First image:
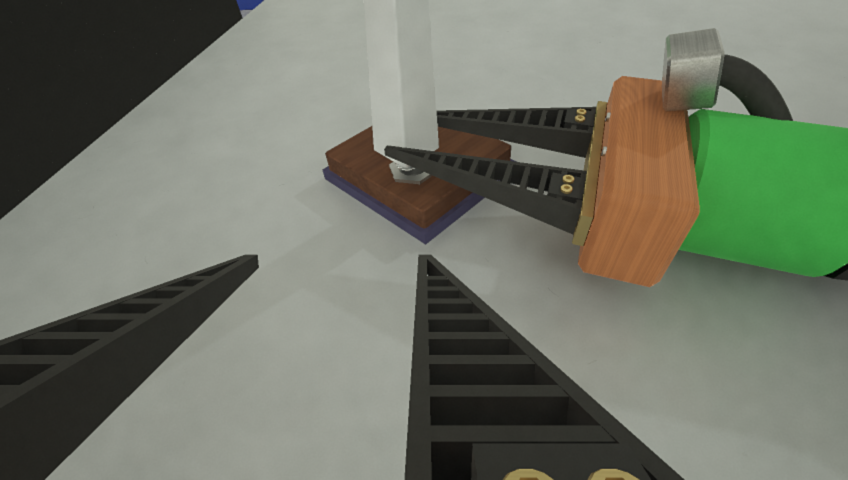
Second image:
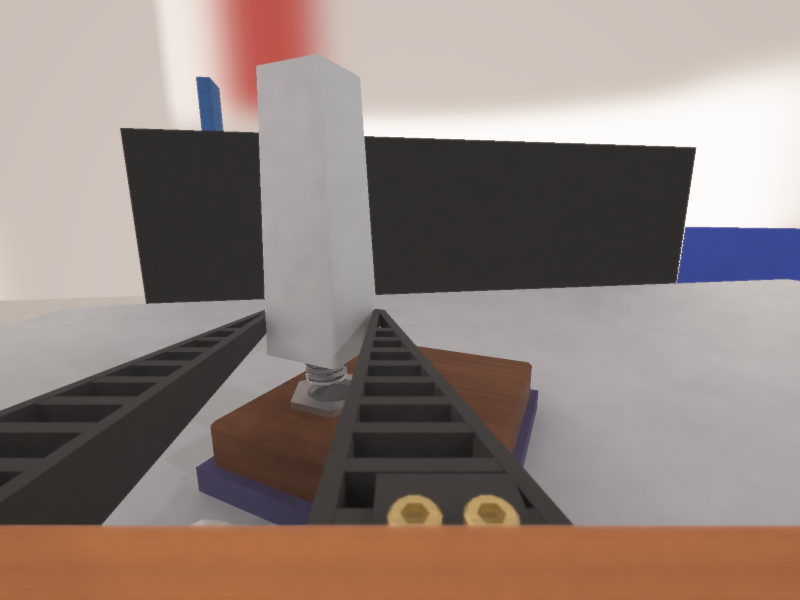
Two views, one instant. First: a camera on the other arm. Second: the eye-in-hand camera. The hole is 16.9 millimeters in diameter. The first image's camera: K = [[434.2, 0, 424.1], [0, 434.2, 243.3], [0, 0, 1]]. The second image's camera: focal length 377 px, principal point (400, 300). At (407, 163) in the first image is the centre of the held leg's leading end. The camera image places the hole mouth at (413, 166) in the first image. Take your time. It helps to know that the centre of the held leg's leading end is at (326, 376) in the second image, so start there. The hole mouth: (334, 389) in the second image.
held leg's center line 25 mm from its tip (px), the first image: (405, 131)
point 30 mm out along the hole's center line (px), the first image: (408, 127)
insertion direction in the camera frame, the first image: [0.08, 0.69, 0.72]
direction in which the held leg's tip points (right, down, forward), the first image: [0.03, 0.69, 0.73]
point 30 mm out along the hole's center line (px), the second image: (330, 313)
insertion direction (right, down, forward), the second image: [0.00, 0.98, 0.21]
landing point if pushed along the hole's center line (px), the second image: (327, 386)
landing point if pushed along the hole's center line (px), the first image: (408, 168)
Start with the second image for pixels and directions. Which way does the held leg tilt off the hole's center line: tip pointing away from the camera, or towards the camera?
away
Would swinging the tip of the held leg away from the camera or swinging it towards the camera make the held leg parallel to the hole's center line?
towards
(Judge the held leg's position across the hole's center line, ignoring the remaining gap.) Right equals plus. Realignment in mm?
3 mm
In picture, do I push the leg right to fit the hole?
Yes
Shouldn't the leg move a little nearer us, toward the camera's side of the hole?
Yes
